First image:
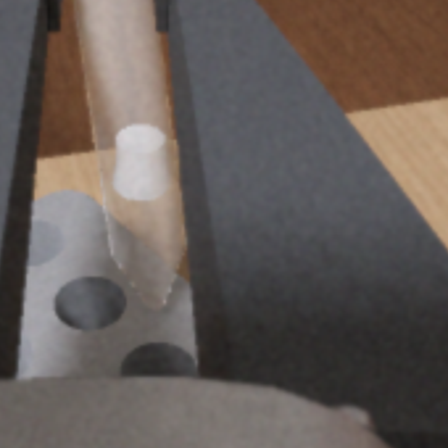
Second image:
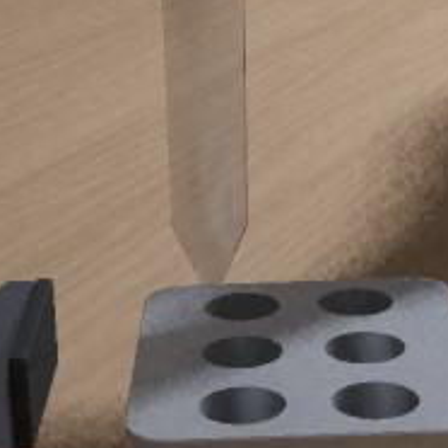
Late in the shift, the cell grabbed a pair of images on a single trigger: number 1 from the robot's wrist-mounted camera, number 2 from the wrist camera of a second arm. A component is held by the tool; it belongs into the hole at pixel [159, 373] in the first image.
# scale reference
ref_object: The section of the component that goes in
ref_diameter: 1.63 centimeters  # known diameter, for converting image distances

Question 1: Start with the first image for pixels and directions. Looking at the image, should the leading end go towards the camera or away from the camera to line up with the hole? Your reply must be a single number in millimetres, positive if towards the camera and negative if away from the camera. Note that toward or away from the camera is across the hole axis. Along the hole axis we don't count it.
10.8
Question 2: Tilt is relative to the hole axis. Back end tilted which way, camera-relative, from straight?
Away from the camera.
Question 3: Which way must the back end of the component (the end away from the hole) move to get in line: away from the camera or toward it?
Toward it
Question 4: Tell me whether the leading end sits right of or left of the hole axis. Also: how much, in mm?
Left, 0.4 mm
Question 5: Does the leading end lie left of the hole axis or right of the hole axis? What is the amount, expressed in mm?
Left, 0.4 mm
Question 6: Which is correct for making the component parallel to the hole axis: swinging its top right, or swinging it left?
Right
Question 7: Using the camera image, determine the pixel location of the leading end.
(156, 303)
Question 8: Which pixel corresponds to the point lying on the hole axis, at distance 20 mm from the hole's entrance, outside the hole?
(158, 300)
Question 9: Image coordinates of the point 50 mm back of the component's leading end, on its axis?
(128, 98)
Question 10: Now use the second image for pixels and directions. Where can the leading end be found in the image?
(211, 284)
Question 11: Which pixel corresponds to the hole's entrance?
(242, 306)
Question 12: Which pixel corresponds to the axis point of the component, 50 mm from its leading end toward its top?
(205, 64)
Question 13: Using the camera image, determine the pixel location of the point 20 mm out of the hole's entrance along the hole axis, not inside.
(238, 221)
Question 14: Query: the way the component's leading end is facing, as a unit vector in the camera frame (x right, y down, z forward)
[0.01, 0.88, 0.48]
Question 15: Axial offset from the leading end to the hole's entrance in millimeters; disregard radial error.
8.8 mm
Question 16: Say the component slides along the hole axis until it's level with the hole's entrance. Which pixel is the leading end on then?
(213, 322)
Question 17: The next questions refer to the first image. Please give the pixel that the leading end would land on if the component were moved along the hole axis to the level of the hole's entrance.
(156, 333)
